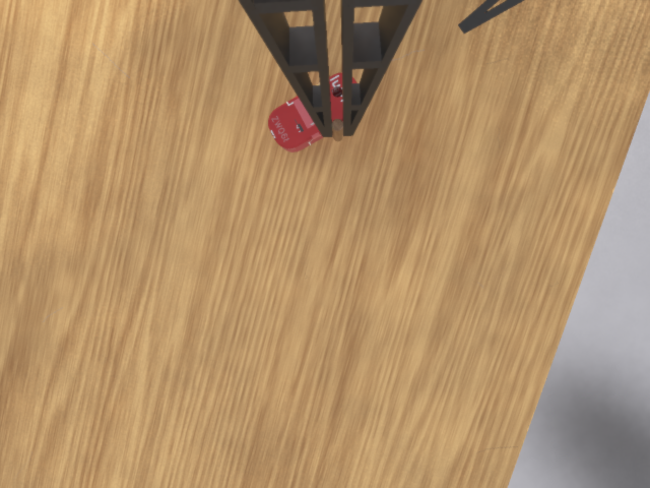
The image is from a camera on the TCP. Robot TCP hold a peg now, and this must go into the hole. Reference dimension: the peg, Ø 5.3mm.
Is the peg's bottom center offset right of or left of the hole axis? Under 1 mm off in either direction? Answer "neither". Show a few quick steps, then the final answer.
Bottom at (338, 136), hole at (337, 91)
Gap along the axis ≈ 5.0 mm
Pushed straight in, it lands at (338, 138)
Its miss has a component of 0.8 px right
Scale that way ≈ 1.85 px/mm
Offset = 0.8 / 1.85 = 0.4 mm
Answer: neither
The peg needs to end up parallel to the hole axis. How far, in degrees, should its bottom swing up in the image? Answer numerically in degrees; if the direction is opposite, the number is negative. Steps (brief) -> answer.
Bottom at (338, 136)
30 mm back along its center line: (337, 126)
If it were straight, that would be at (337, 126)
The difference has a component of 0.0 px down in the image
At about 2.25 px/mm, that's 0.0 / 2.25 = 0.0 mm
Its rear end leans asin(0.0 / 30) = 0° that way
Answer: 0
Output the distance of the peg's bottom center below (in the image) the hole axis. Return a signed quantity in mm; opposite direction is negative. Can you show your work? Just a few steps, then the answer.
Bottom at (338, 136), hole at (337, 91)
Gap along the axis ≈ 5.0 mm
Pushed straight in, it lands at (338, 138)
Its miss has a component of 46.2 px down in the image
Scale that way ≈ 1.9 px/mm
Offset = 46.2 / 1.9 = 24.3 mm
Answer: 24.3
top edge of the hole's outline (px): (337, 86)
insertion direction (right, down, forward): [0.04, -0.11, 0.99]
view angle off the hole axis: 14°
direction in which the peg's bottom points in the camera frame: [0.04, -0.11, 0.99]
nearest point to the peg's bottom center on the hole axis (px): (337, 89)
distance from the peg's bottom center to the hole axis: 24.3 mm
